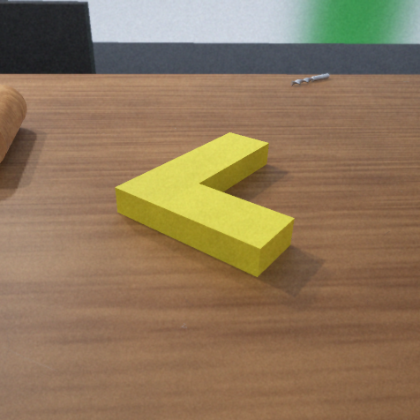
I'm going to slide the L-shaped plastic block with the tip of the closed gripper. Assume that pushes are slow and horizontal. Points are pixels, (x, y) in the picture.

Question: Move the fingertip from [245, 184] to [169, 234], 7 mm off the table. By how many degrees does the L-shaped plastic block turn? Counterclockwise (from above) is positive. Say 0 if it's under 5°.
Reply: -19

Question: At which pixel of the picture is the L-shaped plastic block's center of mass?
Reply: [207, 189]

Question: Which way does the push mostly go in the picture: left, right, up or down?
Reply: left
